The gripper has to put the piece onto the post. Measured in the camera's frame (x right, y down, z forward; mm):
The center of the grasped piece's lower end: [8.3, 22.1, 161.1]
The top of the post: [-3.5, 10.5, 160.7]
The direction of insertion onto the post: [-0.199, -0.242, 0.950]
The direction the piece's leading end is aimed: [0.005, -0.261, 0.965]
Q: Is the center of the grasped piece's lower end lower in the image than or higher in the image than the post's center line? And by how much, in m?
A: 0.0114 m lower

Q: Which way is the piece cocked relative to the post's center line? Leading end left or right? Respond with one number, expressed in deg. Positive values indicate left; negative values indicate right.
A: -11.8

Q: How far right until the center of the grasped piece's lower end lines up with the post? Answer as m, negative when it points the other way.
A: -0.0110

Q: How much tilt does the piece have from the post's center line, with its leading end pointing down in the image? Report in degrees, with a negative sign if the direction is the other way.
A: -0.8
